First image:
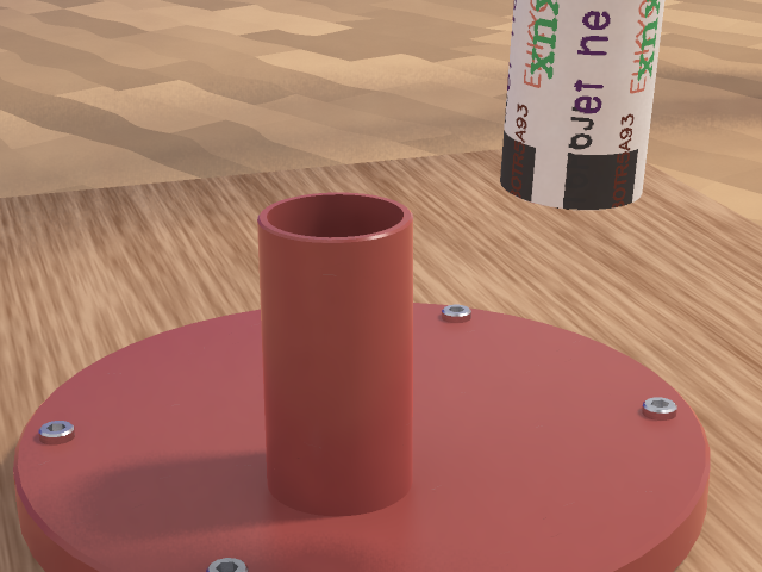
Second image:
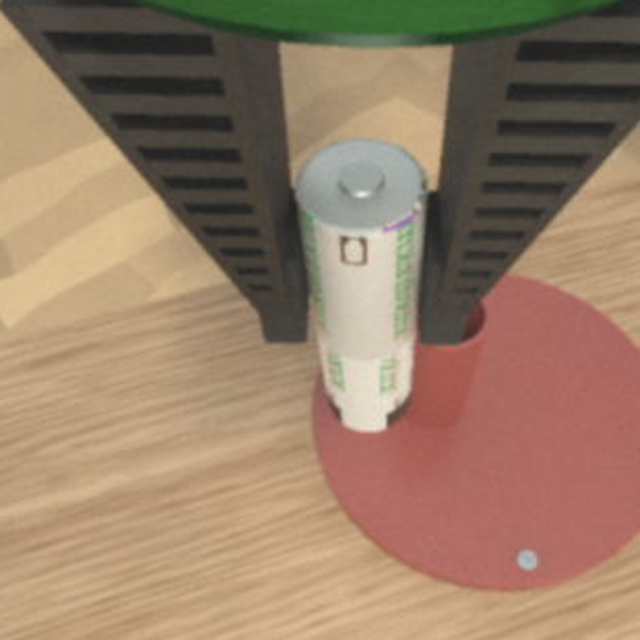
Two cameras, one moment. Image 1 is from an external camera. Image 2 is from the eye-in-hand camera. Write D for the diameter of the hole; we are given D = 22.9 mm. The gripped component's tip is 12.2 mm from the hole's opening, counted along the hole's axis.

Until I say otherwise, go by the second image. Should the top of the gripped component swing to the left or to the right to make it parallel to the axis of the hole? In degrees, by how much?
Right, 1°
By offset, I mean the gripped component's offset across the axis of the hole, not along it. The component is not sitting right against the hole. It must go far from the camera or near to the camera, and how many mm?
Far from the camera, by 39 mm.
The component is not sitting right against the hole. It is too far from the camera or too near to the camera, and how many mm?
Too near to the camera, by 39 mm.
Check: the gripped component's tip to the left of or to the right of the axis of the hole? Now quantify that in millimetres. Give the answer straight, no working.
Left, 19 mm
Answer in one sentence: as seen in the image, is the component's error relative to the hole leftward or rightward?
Its error is leftward.
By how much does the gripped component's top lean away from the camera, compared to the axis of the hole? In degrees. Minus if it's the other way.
-3
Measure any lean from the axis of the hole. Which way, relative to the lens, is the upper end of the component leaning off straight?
Toward the lens
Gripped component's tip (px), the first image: (570, 188)
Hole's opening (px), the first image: (335, 215)
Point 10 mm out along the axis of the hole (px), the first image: (334, 157)
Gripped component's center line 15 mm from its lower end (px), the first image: (580, 89)
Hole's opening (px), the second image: (447, 313)
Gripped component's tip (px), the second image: (368, 395)
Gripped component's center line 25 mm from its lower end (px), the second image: (366, 341)
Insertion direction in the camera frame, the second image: [-0.02, 0.47, 0.88]
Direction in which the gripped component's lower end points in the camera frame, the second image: [0.01, 0.42, 0.91]
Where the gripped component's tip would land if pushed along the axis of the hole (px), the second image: (368, 418)
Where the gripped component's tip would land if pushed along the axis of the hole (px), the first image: (567, 265)
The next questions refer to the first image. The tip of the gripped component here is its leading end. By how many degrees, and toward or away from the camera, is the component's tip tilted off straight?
2 degrees, away from the camera.
